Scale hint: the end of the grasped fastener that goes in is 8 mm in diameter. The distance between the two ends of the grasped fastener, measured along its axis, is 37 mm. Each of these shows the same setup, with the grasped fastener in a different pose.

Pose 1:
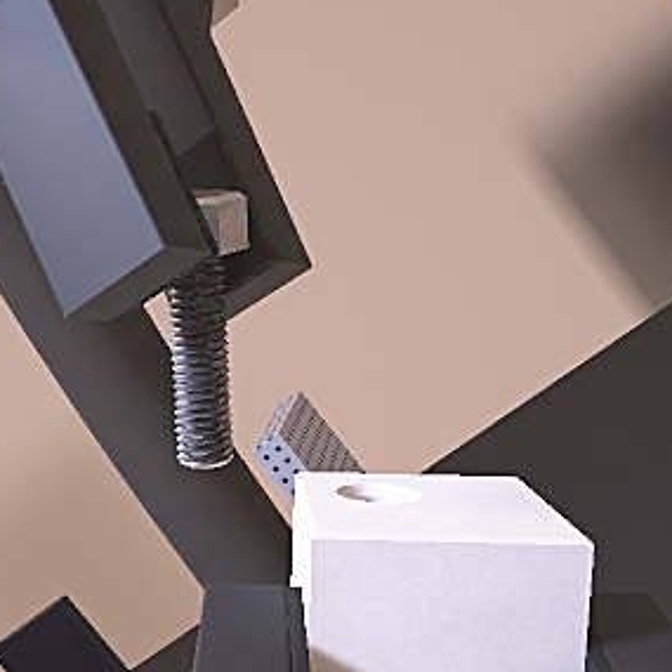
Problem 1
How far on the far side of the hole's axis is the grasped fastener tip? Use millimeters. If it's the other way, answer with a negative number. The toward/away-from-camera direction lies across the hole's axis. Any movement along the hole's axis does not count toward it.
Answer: 14

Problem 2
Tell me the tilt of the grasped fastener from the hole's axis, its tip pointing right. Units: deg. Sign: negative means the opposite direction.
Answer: 4

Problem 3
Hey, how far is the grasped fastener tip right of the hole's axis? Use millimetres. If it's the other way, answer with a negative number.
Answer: -23

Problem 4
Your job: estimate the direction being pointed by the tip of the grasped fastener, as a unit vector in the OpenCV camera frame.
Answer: [0.05, 0.96, 0.29]

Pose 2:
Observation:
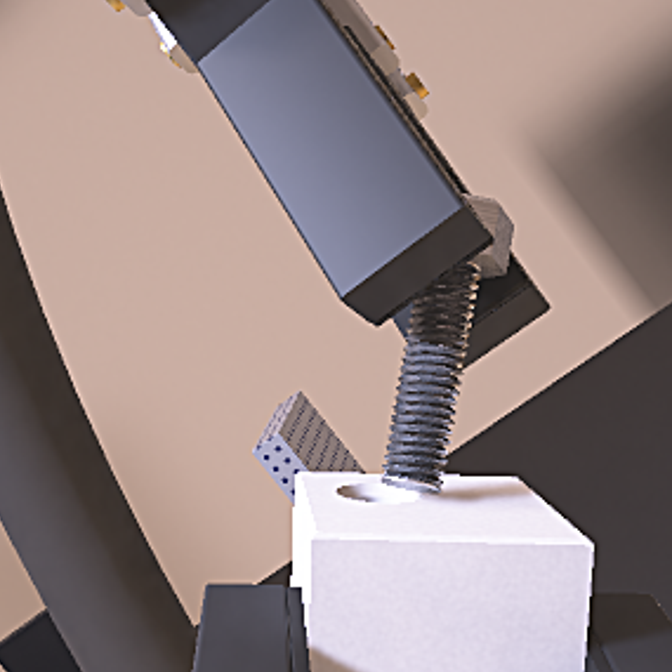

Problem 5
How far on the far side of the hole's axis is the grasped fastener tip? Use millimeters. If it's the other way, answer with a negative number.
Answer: -2

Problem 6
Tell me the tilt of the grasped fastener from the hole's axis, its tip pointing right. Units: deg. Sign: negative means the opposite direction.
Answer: -7

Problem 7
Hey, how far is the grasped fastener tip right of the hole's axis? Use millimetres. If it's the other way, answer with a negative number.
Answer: 4

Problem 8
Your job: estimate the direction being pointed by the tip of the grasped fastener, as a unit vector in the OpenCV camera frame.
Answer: [-0.20, 0.97, -0.14]

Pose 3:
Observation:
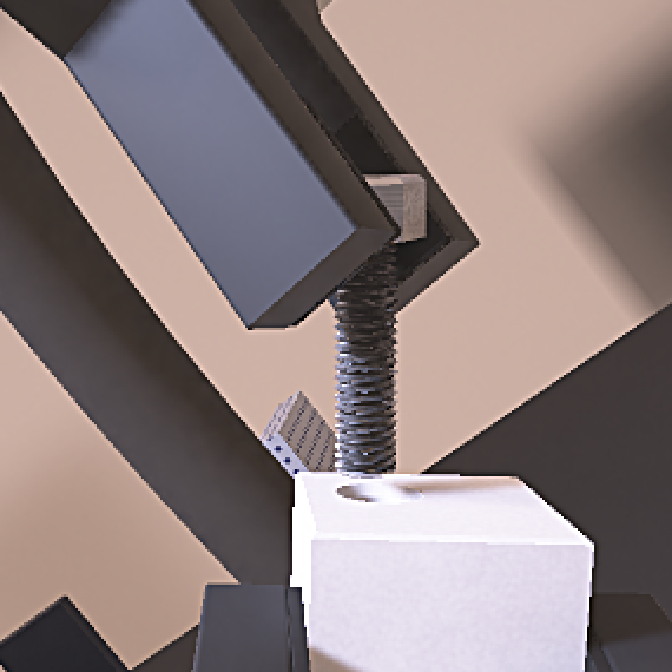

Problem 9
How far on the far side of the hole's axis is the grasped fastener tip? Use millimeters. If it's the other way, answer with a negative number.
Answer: 1

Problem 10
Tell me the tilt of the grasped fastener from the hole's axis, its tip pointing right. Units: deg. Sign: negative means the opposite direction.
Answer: 2

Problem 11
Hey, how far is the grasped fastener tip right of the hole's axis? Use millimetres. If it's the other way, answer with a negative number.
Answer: -2

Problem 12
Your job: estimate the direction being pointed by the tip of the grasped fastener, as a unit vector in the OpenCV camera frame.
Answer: [0.03, 0.97, 0.24]

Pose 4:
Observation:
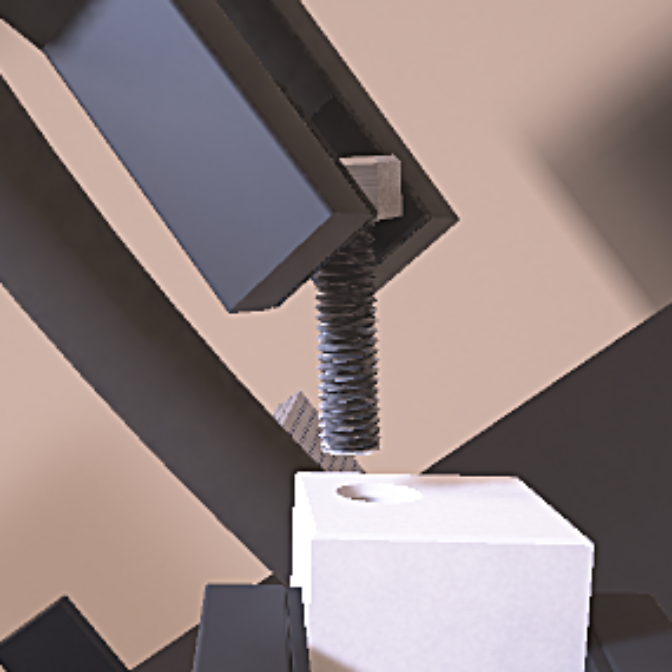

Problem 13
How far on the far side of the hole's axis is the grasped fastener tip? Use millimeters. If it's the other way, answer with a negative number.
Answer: 3

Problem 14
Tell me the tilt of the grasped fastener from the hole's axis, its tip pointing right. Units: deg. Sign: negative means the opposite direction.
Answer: 4

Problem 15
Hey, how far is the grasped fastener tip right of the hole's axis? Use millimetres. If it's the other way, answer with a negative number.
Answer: -4

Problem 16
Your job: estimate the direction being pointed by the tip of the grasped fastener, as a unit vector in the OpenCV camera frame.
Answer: [0.06, 0.97, 0.22]

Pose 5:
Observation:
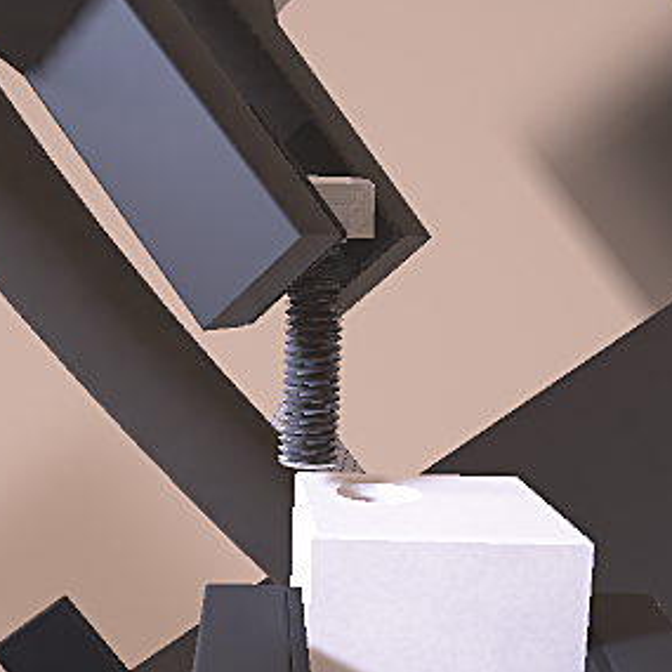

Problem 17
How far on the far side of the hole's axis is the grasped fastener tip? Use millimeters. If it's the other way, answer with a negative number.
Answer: 5

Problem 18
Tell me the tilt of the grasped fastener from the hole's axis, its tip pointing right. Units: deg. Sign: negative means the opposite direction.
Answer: 0

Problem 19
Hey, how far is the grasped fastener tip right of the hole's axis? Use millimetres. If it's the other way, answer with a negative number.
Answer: -9

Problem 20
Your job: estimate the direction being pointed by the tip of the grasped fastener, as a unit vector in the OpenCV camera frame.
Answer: [-0.02, 0.99, 0.17]

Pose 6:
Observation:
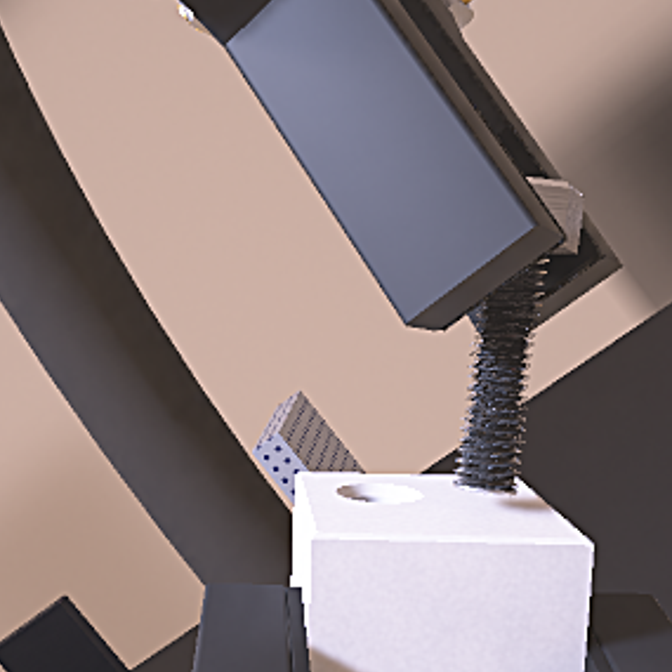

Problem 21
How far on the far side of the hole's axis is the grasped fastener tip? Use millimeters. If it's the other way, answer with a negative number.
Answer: -5

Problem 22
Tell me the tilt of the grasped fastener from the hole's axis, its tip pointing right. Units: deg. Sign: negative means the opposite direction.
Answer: -4

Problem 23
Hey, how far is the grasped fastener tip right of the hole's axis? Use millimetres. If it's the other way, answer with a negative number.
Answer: 13

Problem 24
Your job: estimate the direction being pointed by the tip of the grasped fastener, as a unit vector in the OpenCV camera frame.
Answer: [-0.11, 0.99, 0.07]

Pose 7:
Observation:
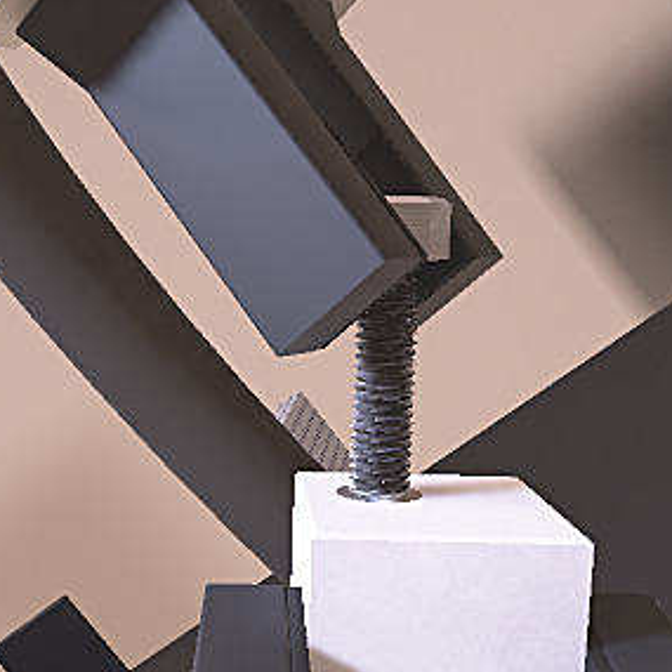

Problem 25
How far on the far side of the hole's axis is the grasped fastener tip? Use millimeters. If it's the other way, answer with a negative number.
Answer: 0

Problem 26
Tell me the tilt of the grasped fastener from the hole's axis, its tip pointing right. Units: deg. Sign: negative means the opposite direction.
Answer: 0

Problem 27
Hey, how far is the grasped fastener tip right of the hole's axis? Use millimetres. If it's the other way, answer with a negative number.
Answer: 0

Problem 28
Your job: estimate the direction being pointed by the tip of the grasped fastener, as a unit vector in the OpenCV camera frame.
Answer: [-0.02, 0.99, 0.17]
